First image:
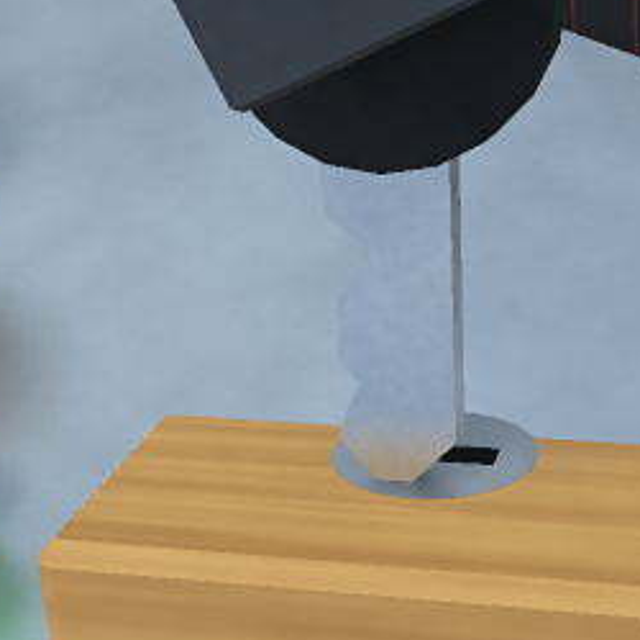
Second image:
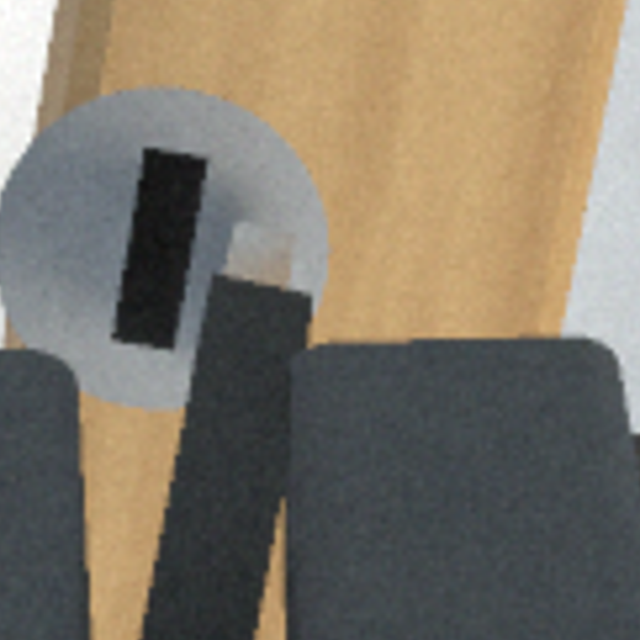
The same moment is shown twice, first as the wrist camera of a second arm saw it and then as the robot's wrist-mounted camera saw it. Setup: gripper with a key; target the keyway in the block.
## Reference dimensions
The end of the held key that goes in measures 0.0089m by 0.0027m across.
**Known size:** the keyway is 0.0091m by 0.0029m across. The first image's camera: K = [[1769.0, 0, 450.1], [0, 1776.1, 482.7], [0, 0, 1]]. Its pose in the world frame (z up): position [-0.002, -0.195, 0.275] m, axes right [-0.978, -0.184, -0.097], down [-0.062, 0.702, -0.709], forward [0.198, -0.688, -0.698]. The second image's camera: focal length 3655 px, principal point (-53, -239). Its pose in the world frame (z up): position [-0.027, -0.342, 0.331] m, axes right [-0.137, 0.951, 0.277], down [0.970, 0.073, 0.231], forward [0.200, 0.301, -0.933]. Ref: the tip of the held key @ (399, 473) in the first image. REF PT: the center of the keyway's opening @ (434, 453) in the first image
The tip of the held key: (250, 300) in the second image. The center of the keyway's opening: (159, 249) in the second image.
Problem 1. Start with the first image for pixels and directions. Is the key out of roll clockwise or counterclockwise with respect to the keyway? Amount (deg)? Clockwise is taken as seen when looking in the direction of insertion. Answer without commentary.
Clockwise, 1 degree
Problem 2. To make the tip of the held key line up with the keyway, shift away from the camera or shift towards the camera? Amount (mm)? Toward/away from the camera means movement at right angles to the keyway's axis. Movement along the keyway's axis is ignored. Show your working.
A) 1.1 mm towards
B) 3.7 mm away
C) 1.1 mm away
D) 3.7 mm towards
The first image: leading end at (399, 473), keyway at (434, 453)
The second image: leading end at (250, 300), keyway at (159, 249)
Let g be the gap along the axis, d the offset away from the first image's camera, and s the offset to the right in the first image
s ≈ -2.6 mm
In the first image it looks -1.3 mm out along the axis: 0.91 g + 0.42 d = -1.3
In the second image it looks 3.9 mm across the axis (right is positive): -1.0 d - 0.07 s = 3.9
Solving: g = 0.3 mm, d = -3.7 mm
Final answer: B
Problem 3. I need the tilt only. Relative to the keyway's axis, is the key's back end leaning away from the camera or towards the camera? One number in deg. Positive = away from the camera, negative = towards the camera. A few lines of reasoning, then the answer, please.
If it were straight, the key would be seen about 65° from end-on
It's seen about 70° from end-on
Its back end leans 70 - 65 = 5° away from the camera, so its leading end points towards the camera
Final answer: 5
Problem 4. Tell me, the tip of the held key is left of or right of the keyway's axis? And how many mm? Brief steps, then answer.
Leading end at (399, 473), keyway at (434, 453)
Gap along the axis ≈ 0.3 mm
Pushed straight in, it lands at (399, 477)
Its miss has a component of 36.5 px left
Scale that way ≈ 14.23 px/mm
Offset = 36.5 / 14.23 = 2.6 mm
Final answer: Left, 2.6 mm
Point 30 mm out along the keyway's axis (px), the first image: (418, 25)
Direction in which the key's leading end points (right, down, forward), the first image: [0.02, 0.93, 0.35]
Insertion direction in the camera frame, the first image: [0.03, 0.90, 0.43]
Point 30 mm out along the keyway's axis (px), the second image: (165, 521)
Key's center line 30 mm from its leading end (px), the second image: (203, 578)
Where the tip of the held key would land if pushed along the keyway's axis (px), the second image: (250, 297)
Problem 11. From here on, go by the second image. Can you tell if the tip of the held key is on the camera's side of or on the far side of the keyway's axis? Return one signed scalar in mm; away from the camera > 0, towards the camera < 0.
2.4
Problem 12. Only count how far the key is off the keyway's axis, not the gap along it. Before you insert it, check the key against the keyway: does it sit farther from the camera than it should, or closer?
Farther
